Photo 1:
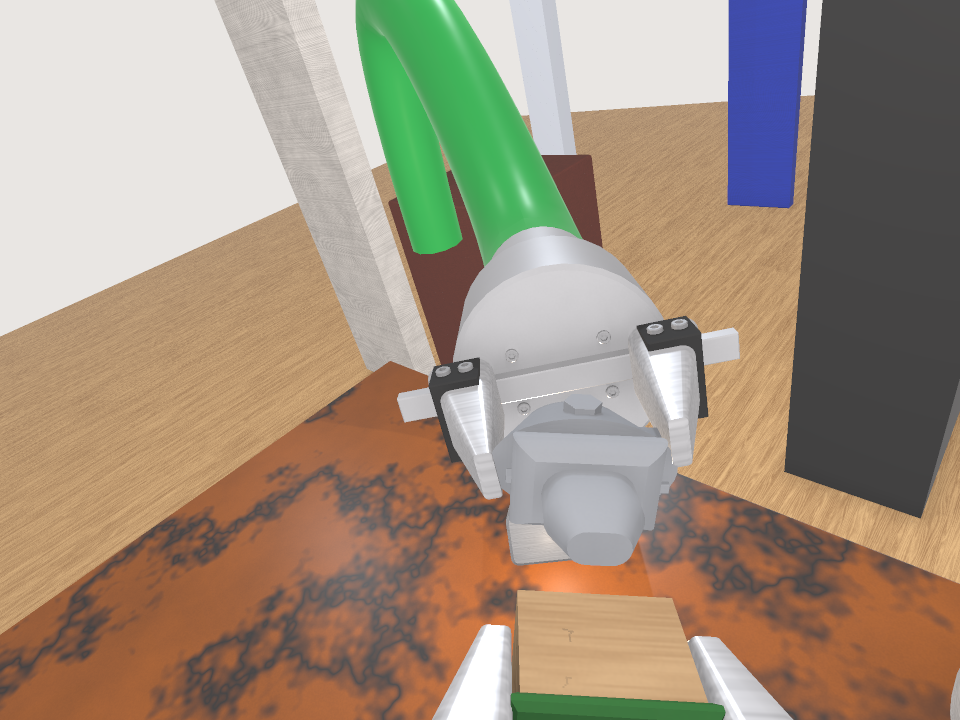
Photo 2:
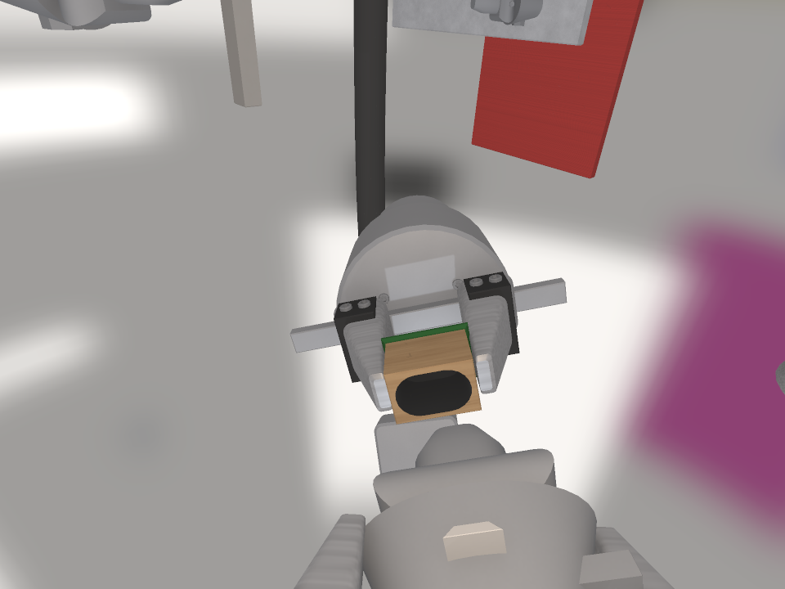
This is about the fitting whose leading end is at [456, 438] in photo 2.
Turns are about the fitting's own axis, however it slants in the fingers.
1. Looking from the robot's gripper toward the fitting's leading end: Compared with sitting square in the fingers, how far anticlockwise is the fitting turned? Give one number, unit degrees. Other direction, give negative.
14

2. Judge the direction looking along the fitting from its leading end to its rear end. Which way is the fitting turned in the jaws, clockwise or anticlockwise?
clockwise

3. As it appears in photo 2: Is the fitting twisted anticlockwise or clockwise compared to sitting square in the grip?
anticlockwise

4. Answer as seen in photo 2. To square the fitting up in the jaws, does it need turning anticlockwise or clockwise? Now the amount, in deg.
14 deg clockwise
